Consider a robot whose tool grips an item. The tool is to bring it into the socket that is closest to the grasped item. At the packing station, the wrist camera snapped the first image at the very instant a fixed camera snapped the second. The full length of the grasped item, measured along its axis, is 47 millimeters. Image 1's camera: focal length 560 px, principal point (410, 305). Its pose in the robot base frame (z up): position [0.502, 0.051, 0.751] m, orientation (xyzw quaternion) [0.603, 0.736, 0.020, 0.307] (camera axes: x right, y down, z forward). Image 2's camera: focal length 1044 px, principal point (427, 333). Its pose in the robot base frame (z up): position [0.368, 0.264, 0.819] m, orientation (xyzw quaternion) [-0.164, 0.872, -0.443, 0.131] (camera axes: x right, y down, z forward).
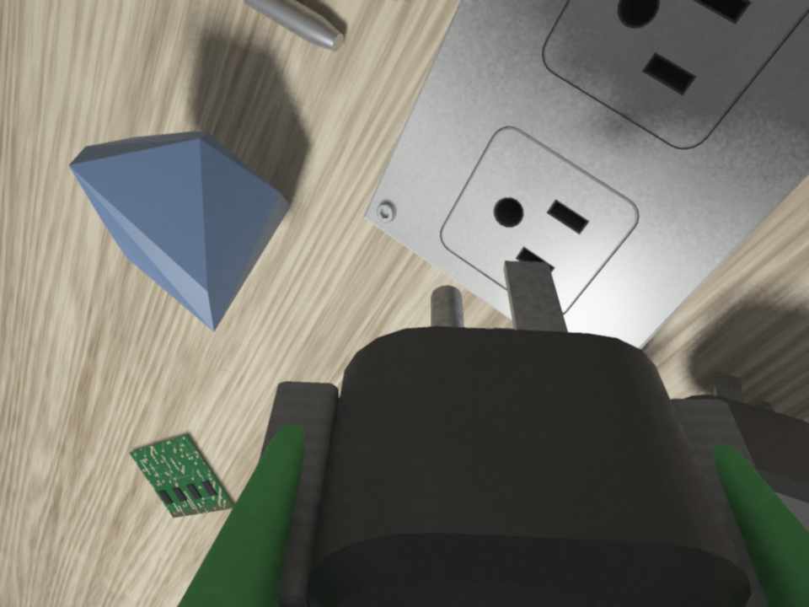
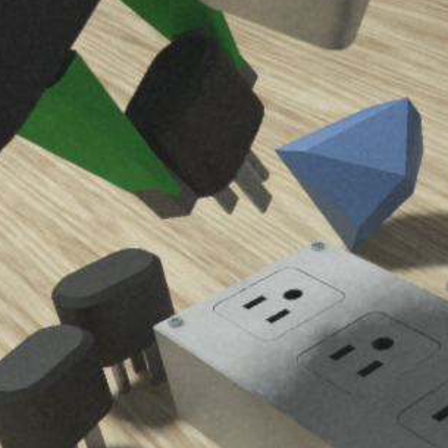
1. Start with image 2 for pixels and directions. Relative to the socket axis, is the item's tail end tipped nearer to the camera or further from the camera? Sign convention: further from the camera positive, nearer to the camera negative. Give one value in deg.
-14

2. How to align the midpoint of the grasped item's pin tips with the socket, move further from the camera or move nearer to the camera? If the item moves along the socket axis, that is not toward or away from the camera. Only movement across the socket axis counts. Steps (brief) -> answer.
Image 2: tip at (257, 193), socket at (279, 302)
Image 1: tip at (485, 297), socket at (531, 227)
Let g be the gap along the axis, d the offset away from image 2's camera, and s the offset to the right in image 2
s ≈ -0.1 mm
In image 2 it looks 33.6 mm out along the axis: 0.85 g + 0.53 d = 33.6
In image 1 it looks 12.2 mm out along the axis: 0.37 g + 0.84 d - 0.39 s = 12.2
Solving: g = 42.1 mm, d = -4.0 mm
Answer: Further

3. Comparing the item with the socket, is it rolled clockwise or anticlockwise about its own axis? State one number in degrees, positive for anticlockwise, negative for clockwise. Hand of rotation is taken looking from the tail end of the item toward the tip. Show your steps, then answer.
Across its tip, its midline runs from (247, 214) to (266, 172)
Matched to the socket, that would run from (239, 213) to (274, 173)
So it's rolled about 22° anticlockwise
Answer: 22
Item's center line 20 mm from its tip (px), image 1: (496, 396)
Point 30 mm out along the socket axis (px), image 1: (487, 277)
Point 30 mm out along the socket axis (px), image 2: (263, 222)
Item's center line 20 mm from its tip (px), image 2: (220, 149)
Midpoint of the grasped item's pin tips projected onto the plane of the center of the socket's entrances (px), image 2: (280, 308)
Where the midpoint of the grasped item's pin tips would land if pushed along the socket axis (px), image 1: (548, 220)
